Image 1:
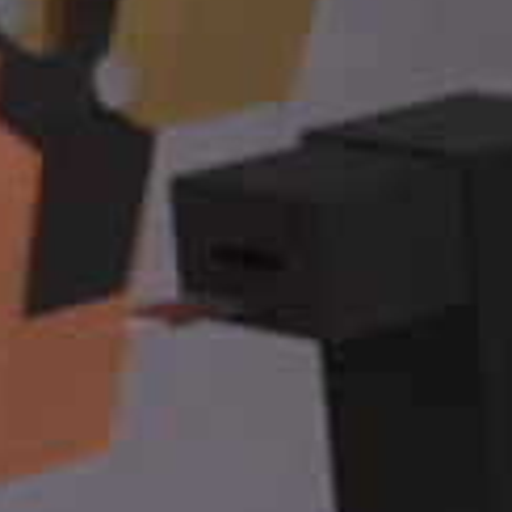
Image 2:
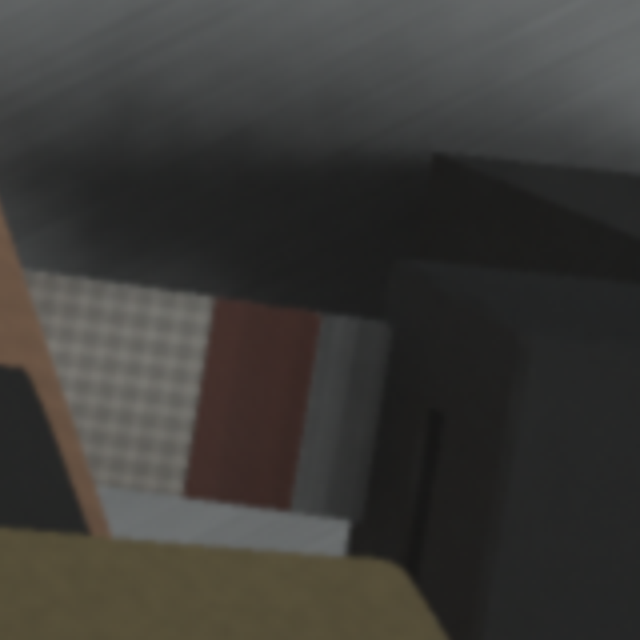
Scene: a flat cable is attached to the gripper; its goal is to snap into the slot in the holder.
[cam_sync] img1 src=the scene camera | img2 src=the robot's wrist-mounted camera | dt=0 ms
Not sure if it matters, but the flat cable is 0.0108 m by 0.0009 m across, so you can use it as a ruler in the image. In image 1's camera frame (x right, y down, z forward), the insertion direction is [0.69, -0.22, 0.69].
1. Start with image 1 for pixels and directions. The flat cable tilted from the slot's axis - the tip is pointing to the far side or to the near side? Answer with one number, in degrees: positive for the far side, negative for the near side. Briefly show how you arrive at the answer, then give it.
If it were straight, the flat cable would be seen about 54° from end-on
It's seen about 56° from end-on
Its back end leans 56 - 54 = 2° to the far side, so its tip points to the near side
Answer: -2

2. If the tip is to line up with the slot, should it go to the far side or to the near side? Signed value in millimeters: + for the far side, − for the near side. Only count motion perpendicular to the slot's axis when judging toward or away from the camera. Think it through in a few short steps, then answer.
Image 1: tip at [222, 300], slot at [247, 259]
Image 2: tip at [373, 422], slot at [415, 520]
Let g be the gap along the axis, d the offset away from image 1's camera, and s the offset downward in image 1
s ≈ 3.4 mm
In image 1 it looks 3.5 mm out along the axis: 0.8 g + 0.59 d = 3.5
In image 2 it looks -4.9 mm across the axis (down is positive): -1.0 d - 0.04 s = -4.9
Solving: g = 0.9 mm, d = 4.8 mm
Answer: -4.8

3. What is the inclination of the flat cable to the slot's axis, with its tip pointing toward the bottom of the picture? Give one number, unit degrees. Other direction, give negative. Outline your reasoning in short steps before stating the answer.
Tip at [222, 300]
10 mm back along its center line: [141, 321]
If it were straight, that would be at [144, 321]
The difference has a component of 1.0 px toward the top of the picture
At about 9.98 px/mm, that's 1.0 / 9.98 = 0.1 mm
Its back end leans asin(0.1 / 10) = 1° that way, so its tip points toward the bottom of the picture
Answer: 1
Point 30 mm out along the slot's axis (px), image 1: [3, 324]
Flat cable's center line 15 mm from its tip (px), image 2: [106, 384]
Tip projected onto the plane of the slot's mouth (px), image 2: [388, 423]
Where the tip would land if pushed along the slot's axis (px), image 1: [228, 298]
